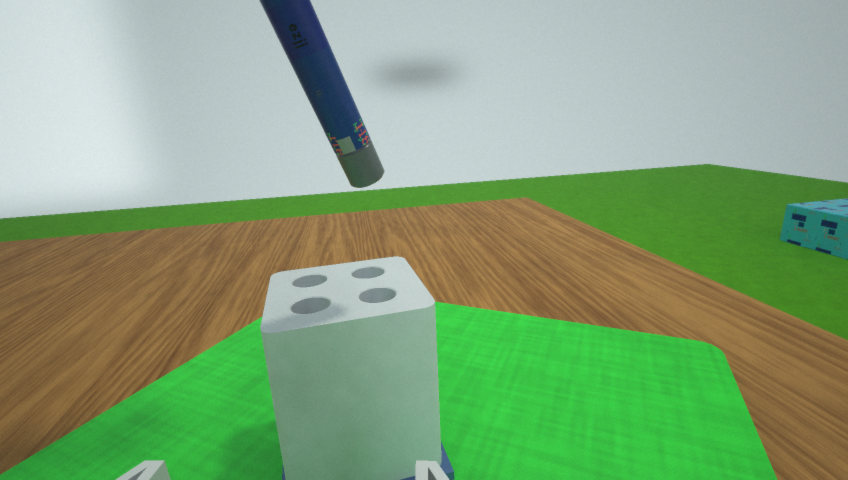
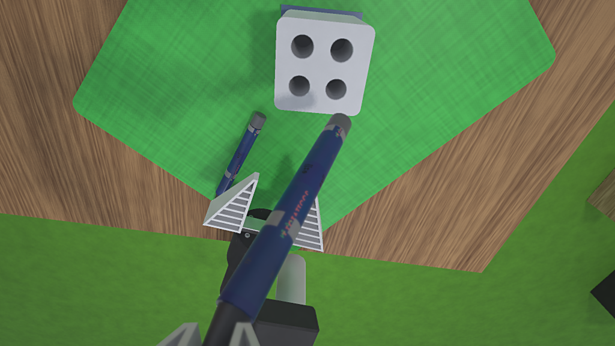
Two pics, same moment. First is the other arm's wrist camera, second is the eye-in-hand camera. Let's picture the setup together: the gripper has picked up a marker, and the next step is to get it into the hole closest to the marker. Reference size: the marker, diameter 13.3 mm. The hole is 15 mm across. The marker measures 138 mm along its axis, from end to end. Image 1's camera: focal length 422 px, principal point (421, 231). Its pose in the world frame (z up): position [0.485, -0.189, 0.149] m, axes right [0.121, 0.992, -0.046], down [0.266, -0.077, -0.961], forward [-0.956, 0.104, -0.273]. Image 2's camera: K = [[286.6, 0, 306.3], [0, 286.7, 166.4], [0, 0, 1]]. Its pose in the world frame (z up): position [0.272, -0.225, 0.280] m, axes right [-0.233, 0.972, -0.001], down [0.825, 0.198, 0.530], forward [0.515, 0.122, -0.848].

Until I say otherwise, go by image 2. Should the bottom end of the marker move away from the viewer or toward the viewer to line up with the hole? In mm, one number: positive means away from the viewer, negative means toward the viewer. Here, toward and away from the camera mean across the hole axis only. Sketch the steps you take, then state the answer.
Image 2: leading end at (341, 122), hole at (336, 89)
Image 1: leading end at (368, 179), hole at (377, 294)
Let g be the gap along the axis, d the offset away from image 2's camera, and s the offset to the right in image 2
s ≈ -2.2 mm
In image 2 it looks 18.3 mm out along the axis: 0.31 g + 0.95 d + 0.02 s = 18.3
In image 1 it looks 41.1 mm out along the axis: 0.91 g - 0.35 d + 0.2 s = 41.1
Solving: g = 47.2 mm, d = 3.9 mm
So: -3.9
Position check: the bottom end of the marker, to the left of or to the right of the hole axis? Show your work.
Leading end at (341, 122), hole at (336, 89)
Gap along the axis ≈ 47.1 mm
Pushed straight in, it lands at (334, 96)
Its miss has a component of 3.2 px to the left
Scale that way ≈ 1.42 px/mm
Offset = 3.2 / 1.42 = 2.3 mm
So: left
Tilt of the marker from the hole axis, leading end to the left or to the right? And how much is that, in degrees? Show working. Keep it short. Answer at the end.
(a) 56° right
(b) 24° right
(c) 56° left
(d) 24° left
Leading end at (341, 122)
50 mm back along its center line: (309, 178)
If it were straight, that would be at (352, 168)
The difference has a component of 45.0 px to the left
At about 2.25 px/mm, that's 45.0 / 2.25 = 20.0 mm
Its tail end leans asin(20.0 / 50) = 24° that way, so its leading end points to the right
So: b
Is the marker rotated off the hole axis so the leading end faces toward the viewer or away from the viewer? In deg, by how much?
toward, 3°
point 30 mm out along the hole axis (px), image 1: (371, 222)
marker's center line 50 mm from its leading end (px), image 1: (302, 37)
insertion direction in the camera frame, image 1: [0.05, 0.96, 0.27]
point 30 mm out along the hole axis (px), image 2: (340, 104)
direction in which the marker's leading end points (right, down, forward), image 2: [0.37, -0.62, 0.69]
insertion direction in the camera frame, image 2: [0.00, -0.53, 0.85]
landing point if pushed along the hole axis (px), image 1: (378, 299)
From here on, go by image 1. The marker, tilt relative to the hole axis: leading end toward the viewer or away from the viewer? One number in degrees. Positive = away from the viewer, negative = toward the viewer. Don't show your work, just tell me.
+15
